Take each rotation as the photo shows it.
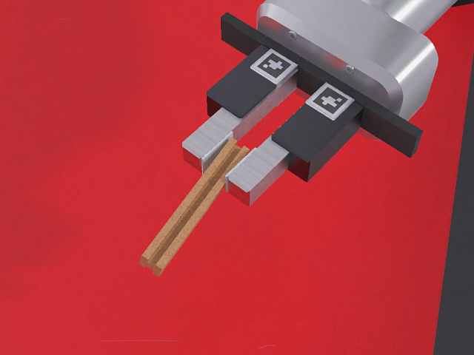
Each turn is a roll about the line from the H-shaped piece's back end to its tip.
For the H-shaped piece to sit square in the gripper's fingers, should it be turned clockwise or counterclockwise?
Counterclockwise
